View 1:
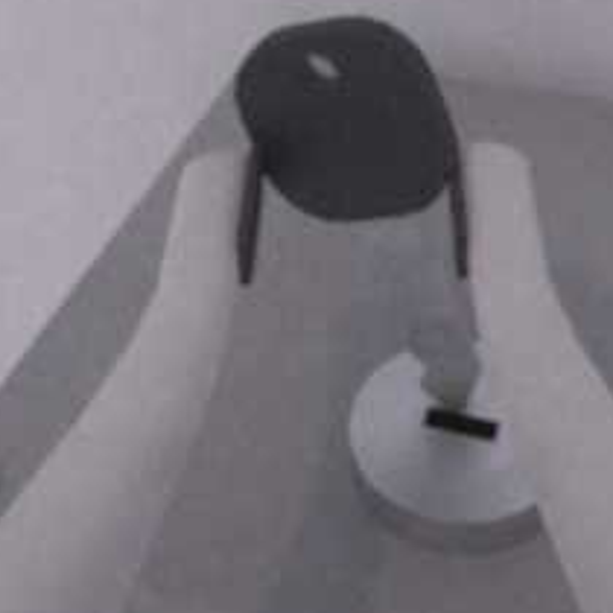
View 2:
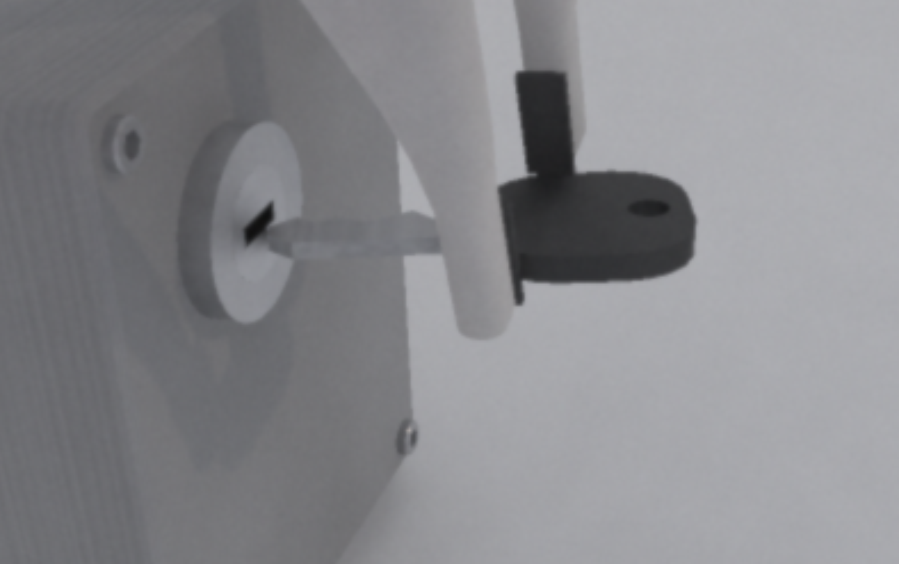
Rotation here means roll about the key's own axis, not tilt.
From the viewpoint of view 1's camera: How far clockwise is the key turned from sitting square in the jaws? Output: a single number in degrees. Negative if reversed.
21
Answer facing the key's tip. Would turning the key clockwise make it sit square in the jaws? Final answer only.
Yes
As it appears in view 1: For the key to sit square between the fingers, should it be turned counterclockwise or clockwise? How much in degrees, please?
Counterclockwise, 21 degrees
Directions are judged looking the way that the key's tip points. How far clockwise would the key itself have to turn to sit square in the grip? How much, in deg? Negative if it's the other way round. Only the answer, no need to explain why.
-21
